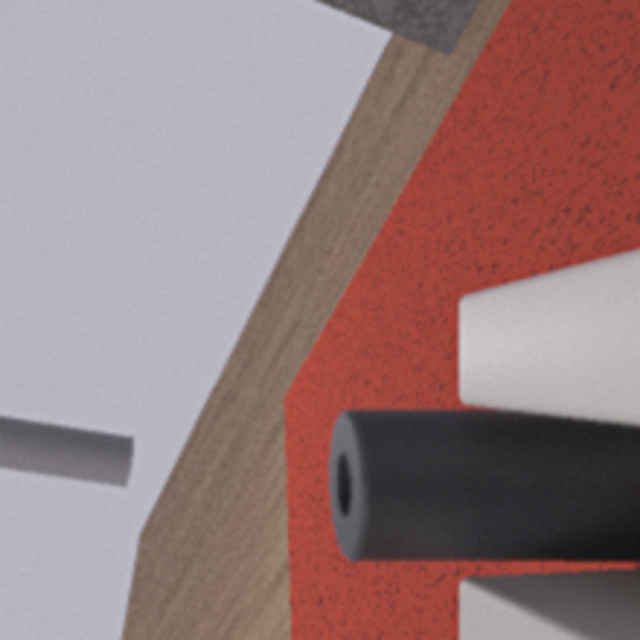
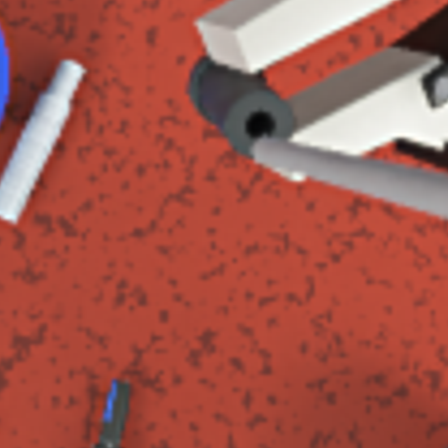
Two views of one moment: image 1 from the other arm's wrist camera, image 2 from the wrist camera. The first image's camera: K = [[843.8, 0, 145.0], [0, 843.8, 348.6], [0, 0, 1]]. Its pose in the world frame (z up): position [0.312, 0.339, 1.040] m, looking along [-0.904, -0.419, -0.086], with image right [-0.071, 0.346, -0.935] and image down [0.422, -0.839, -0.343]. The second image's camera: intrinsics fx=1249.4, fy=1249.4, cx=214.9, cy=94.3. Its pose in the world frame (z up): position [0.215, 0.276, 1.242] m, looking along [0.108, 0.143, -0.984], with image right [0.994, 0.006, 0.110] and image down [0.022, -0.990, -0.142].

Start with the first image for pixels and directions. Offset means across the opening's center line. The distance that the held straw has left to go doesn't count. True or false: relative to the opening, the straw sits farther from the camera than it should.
True

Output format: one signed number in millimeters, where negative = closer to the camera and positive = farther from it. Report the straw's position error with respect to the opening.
2.3

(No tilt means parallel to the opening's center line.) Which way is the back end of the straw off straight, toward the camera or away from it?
Toward the camera, by 7°.

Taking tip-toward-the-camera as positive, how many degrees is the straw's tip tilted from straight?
-7 degrees

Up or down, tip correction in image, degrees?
Up 9°

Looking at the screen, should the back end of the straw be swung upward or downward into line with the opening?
downward
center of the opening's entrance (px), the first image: (343, 484)
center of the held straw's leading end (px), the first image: (129, 462)
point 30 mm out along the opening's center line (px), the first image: (6, 484)
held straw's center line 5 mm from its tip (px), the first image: (75, 453)
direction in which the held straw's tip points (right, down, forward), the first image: [0.98, 0.17, 0.10]
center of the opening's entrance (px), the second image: (260, 125)
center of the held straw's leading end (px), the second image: (265, 150)
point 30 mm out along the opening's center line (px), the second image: (297, 169)
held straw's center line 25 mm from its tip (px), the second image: (304, 159)
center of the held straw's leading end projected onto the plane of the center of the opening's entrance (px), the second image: (244, 123)
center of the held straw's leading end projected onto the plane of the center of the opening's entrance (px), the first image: (337, 462)
